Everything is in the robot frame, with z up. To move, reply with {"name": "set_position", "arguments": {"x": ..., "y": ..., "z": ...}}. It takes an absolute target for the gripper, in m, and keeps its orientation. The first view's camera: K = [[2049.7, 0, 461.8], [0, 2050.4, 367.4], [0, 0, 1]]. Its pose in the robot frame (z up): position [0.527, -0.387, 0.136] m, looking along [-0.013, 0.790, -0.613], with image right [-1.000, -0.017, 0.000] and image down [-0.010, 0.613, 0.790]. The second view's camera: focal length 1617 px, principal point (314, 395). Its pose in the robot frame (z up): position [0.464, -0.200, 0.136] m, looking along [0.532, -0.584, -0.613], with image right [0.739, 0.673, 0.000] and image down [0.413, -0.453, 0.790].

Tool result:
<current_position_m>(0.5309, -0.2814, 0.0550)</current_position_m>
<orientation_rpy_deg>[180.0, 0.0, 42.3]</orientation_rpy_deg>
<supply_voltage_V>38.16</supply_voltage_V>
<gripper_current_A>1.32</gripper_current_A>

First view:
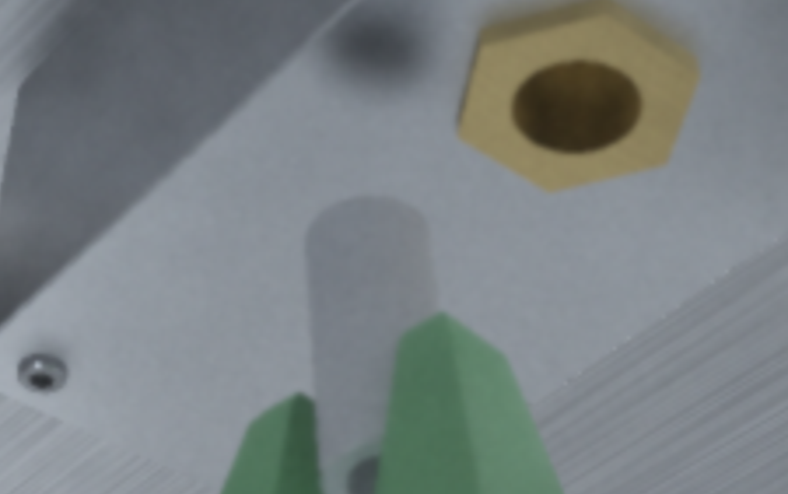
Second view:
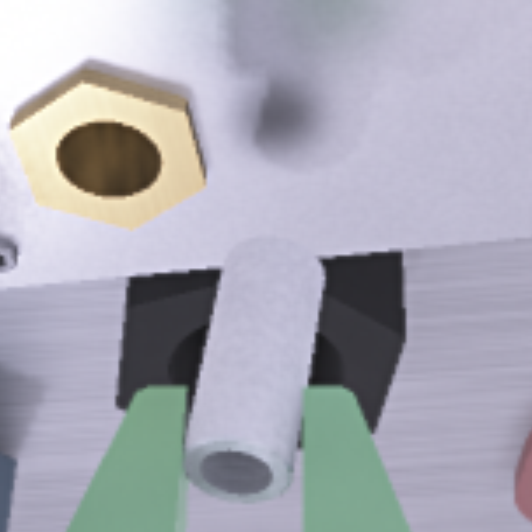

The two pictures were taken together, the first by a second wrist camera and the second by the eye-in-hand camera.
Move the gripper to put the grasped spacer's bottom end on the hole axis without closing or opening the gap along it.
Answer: {"name": "set_position", "arguments": {"x": 0.5164, "y": -0.2868, "z": 0.0550}}
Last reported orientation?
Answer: [180.0, 0.0, 42.3]
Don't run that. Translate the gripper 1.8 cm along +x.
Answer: {"name": "set_position", "arguments": {"x": 0.5489, "y": -0.2814, "z": 0.0550}}
